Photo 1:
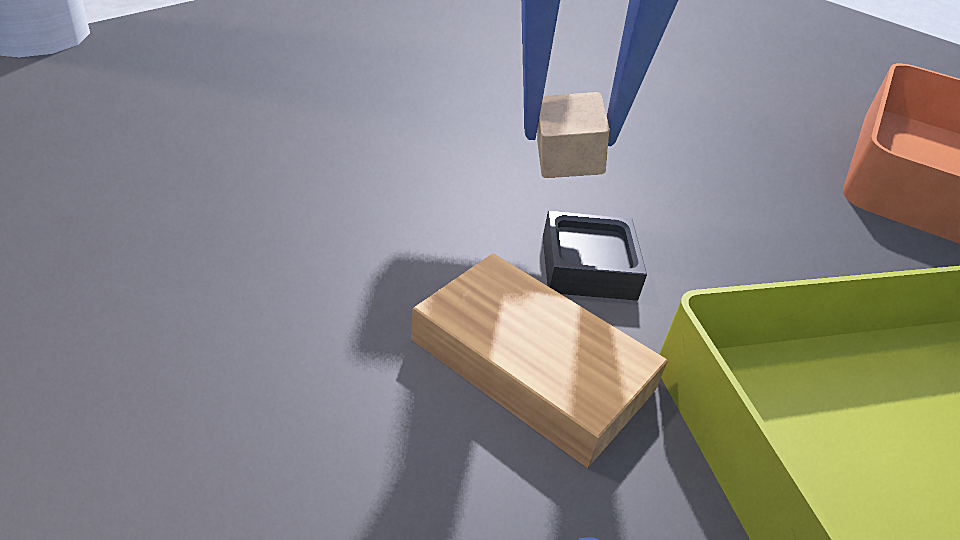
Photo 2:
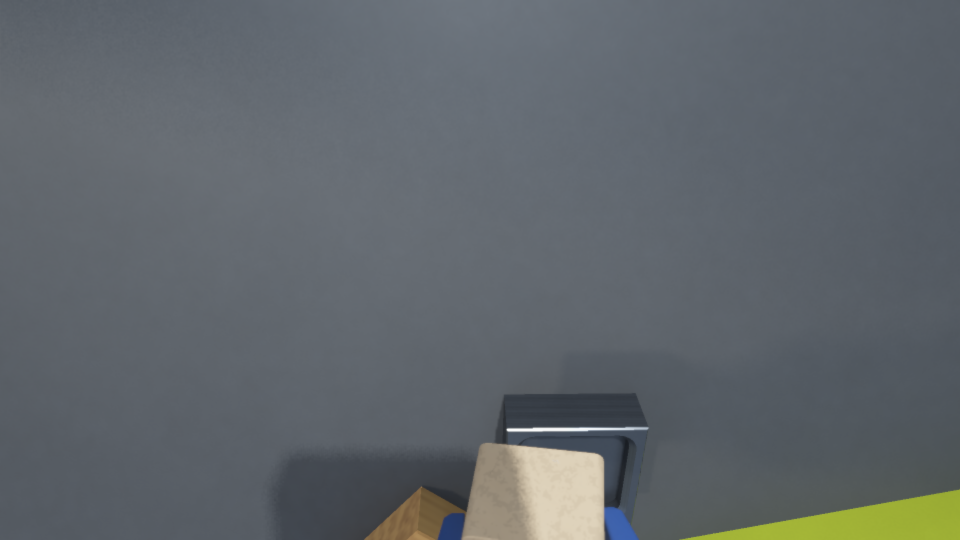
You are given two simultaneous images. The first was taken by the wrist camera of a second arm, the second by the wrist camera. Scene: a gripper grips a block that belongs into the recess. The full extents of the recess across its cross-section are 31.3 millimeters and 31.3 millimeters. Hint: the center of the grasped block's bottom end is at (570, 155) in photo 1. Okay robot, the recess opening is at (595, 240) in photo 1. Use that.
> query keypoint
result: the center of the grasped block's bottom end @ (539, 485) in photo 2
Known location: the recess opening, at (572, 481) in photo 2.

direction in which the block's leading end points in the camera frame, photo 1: [0.07, 0.66, 0.75]
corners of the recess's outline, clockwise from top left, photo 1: (557, 216), (625, 222), (636, 266), (563, 260)
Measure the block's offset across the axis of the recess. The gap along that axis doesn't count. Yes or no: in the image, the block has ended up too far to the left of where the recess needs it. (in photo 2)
Yes
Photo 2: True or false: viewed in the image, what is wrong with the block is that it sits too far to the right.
False
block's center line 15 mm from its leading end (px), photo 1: (571, 128)
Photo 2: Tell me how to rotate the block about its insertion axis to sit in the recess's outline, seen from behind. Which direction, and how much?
Clockwise, 2 degrees
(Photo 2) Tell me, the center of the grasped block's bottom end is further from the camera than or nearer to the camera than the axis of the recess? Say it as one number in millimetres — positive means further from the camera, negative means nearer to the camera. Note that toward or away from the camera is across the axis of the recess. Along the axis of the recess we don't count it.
-28
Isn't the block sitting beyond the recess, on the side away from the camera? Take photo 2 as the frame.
No
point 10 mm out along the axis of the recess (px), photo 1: (600, 222)
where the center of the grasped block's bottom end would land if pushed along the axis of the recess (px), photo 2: (529, 412)
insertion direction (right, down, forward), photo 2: [-0.03, -0.47, 0.88]
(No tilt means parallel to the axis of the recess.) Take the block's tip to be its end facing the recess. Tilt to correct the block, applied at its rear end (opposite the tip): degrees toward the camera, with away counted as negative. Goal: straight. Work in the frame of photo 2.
6°
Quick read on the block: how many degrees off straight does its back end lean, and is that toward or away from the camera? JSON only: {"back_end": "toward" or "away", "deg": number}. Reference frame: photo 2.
{"back_end": "away", "deg": 6}
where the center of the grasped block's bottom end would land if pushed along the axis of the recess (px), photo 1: (559, 203)
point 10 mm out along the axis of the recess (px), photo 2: (578, 508)
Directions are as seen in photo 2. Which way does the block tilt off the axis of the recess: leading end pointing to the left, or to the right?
right
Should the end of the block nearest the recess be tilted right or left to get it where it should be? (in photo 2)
left
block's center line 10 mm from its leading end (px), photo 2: (536, 524)
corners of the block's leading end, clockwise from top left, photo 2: (478, 441), (604, 453), (595, 526), (483, 513)
